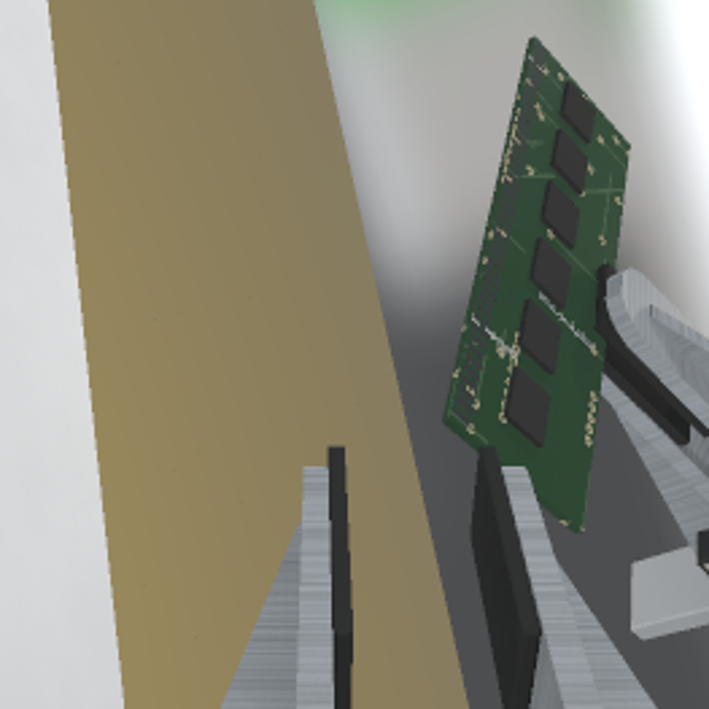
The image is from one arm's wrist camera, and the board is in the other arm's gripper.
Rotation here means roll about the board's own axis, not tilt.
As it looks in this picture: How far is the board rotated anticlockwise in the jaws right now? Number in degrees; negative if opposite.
-4
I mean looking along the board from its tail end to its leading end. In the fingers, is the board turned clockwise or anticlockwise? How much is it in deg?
4 degrees anticlockwise
